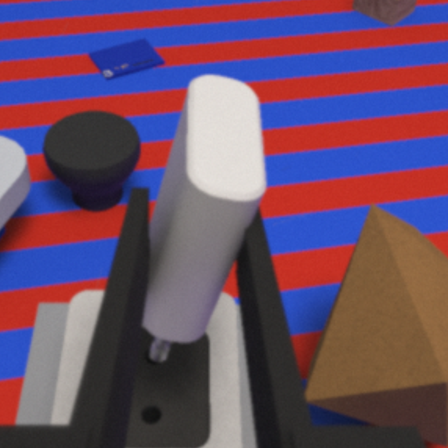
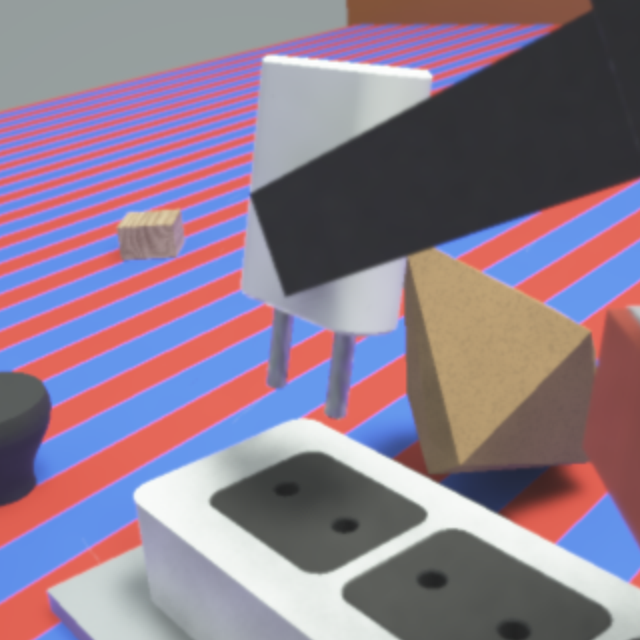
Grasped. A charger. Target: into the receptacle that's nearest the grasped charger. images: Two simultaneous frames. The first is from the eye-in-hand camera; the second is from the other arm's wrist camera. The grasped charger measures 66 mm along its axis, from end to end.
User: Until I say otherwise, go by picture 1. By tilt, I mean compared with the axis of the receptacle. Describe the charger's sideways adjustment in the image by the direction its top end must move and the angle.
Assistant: Left, 13°
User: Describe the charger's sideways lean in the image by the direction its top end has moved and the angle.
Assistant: Right, 13°
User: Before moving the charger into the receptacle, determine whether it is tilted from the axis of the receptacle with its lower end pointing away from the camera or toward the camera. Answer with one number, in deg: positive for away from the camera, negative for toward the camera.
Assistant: 1
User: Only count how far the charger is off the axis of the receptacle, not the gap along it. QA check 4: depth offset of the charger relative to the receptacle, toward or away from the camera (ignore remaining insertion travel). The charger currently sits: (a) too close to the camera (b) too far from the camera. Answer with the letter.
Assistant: b
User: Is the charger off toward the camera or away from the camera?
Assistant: away from the camera
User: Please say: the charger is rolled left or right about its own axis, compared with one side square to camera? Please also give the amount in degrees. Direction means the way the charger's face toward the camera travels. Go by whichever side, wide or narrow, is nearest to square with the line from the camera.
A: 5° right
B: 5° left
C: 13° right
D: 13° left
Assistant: C
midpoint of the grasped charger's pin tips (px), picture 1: [159, 324]
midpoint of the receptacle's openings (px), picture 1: [153, 384]
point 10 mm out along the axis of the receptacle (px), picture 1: [151, 363]
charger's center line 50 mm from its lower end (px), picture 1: [206, 187]
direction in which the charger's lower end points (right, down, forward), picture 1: [-0.25, 0.67, 0.70]
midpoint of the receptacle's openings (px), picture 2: [314, 506]
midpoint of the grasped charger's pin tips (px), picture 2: [304, 401]
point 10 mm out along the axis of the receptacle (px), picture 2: [311, 464]
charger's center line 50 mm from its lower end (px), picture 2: [333, 151]
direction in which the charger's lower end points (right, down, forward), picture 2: [-0.09, 0.95, 0.29]
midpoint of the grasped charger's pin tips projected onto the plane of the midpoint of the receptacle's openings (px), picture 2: [312, 496]
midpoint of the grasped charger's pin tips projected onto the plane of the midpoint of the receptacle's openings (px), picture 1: [161, 373]
